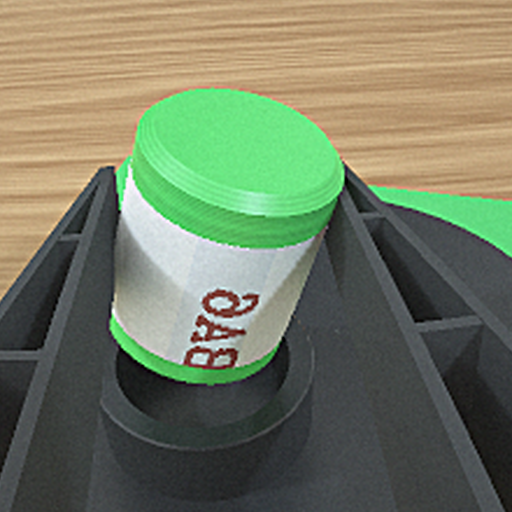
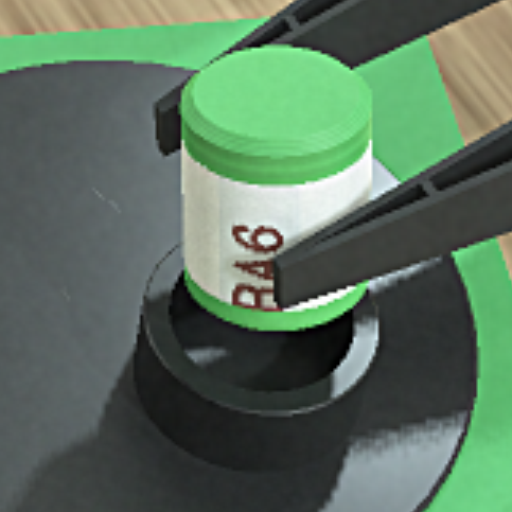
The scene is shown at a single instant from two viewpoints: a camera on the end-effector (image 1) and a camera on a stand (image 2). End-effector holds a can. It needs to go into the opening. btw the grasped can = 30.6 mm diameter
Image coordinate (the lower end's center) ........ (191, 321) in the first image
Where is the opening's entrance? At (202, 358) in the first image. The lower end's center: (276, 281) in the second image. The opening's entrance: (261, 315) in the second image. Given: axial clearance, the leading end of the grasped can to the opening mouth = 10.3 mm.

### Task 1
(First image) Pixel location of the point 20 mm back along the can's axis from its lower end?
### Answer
(217, 233)
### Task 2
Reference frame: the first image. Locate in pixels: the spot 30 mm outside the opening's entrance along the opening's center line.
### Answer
(188, 229)
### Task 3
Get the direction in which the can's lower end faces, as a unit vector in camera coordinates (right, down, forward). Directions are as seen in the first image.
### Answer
[-0.20, 0.85, 0.48]
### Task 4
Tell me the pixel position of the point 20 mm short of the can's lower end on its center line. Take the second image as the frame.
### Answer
(276, 183)
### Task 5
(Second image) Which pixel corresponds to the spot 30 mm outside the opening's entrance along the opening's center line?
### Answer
(286, 203)
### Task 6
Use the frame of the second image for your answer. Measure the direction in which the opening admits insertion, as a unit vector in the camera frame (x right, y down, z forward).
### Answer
[-0.06, 0.67, 0.74]
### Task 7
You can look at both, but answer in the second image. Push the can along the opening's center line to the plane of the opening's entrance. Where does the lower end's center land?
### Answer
(268, 319)
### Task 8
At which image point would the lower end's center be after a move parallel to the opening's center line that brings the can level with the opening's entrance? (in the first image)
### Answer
(196, 361)
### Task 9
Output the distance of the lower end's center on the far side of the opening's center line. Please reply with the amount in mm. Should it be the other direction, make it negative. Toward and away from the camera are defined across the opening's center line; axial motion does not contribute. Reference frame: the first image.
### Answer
-0.5
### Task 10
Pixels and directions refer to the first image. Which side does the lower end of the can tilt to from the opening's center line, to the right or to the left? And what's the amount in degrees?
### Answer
16° left
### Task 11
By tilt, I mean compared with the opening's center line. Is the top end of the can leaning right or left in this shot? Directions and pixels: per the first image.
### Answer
Right.
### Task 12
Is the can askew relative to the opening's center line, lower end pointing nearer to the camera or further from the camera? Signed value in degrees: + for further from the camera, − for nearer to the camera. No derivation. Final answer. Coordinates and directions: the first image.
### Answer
2
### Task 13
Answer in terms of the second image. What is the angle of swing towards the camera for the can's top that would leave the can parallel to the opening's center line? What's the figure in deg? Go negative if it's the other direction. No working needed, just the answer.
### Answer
13
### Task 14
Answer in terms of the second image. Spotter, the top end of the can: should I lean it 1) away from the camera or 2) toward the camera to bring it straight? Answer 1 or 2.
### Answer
2
